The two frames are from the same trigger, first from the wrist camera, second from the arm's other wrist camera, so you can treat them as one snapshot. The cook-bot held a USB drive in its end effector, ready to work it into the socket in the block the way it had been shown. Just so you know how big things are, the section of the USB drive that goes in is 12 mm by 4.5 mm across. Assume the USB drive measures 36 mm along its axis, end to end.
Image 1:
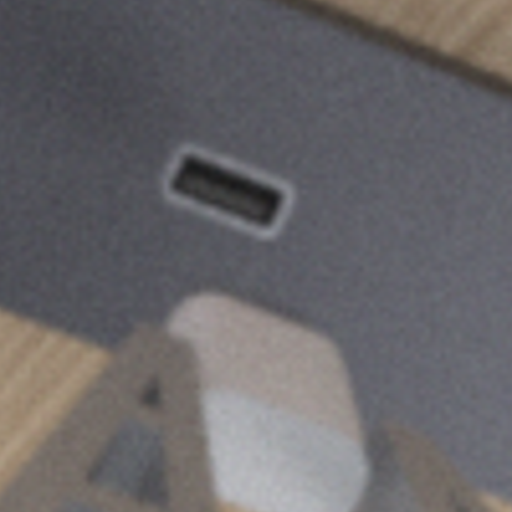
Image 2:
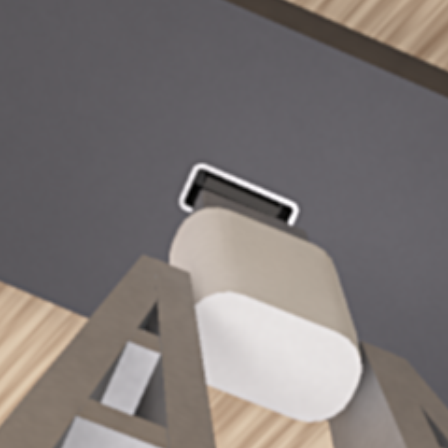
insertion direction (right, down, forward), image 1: [-0.06, -0.31, 0.95]
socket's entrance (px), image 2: [238, 205]
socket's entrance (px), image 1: [228, 191]
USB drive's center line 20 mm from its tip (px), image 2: [257, 293]
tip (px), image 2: [245, 228]
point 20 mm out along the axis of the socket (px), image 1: [248, 246]
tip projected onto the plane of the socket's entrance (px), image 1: [218, 235]
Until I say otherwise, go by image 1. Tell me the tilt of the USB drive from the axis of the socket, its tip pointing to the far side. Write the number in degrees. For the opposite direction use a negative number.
2
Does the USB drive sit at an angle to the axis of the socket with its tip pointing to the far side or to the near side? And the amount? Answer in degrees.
far side, 2°
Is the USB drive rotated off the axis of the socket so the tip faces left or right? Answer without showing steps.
right
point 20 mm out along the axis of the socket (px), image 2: [236, 256]
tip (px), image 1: [245, 314]
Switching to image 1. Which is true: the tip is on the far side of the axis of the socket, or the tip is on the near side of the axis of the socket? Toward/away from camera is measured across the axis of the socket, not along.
far side
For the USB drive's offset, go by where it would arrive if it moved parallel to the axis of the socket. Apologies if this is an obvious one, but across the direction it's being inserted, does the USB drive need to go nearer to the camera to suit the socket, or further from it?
nearer
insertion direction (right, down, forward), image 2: [0.06, -0.27, 0.96]
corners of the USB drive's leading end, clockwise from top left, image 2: [201, 187], [307, 230], [289, 267], [184, 225]
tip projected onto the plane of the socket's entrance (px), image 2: [247, 166]
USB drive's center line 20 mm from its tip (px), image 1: [256, 388]
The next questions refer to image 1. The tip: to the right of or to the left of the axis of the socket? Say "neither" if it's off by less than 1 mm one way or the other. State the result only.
left
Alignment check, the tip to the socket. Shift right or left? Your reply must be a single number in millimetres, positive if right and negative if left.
2.5
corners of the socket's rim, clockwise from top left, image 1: [184, 148], [290, 191], [271, 233], [164, 191]
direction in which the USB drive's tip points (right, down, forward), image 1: [0.00, -0.29, 0.96]
